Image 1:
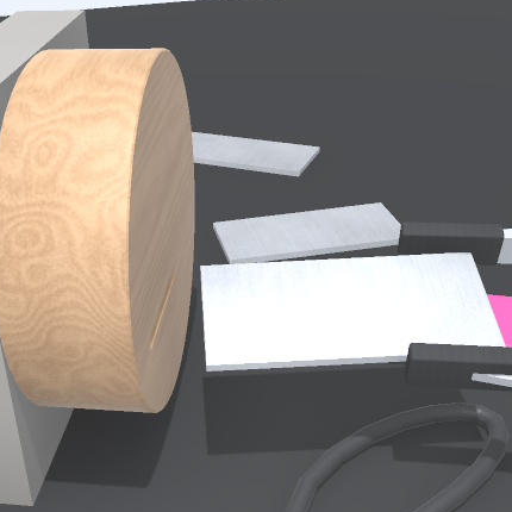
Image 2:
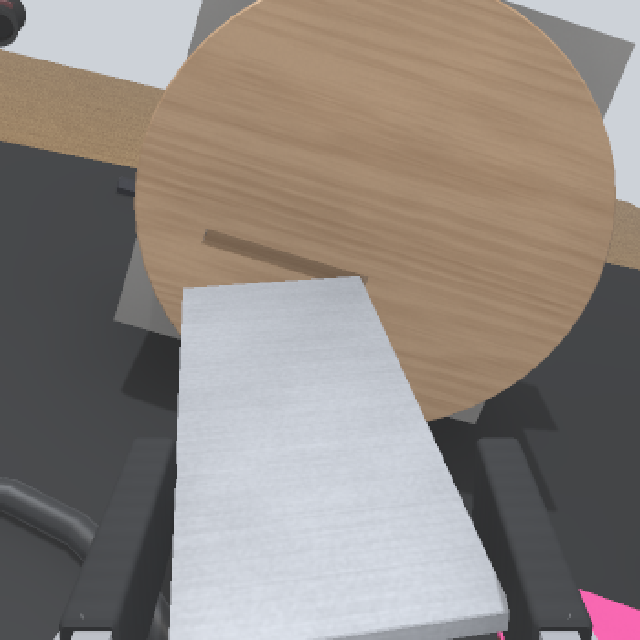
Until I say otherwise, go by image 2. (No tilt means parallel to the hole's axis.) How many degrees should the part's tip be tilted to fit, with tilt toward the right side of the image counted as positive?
9.6°

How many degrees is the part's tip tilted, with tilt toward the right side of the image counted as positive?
-9.6°

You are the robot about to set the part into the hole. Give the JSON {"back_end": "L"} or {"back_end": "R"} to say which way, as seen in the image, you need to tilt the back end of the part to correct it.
{"back_end": "L"}

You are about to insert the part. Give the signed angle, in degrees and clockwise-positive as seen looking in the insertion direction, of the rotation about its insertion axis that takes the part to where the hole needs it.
+17.9°

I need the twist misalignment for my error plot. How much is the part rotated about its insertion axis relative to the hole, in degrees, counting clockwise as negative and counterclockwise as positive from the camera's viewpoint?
17.9°

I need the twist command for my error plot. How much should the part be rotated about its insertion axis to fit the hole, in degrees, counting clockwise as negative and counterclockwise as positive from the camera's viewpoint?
-17.9°

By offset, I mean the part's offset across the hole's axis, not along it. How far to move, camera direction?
1.5 mm toward the camera.

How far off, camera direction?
1.5 mm too far from the camera.

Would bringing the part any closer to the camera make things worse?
No

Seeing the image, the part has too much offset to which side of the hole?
The left

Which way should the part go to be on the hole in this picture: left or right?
right

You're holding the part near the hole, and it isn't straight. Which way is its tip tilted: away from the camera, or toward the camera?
toward
